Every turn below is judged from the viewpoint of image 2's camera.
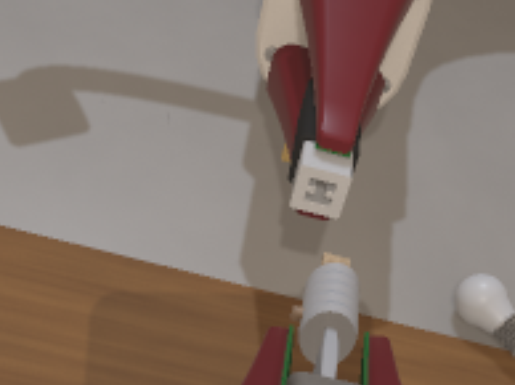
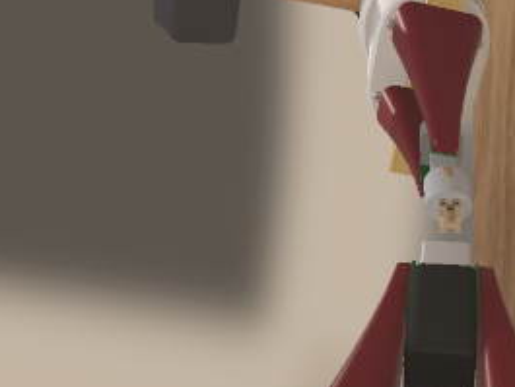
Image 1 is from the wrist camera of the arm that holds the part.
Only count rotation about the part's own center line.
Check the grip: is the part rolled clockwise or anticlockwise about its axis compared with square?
Anticlockwise
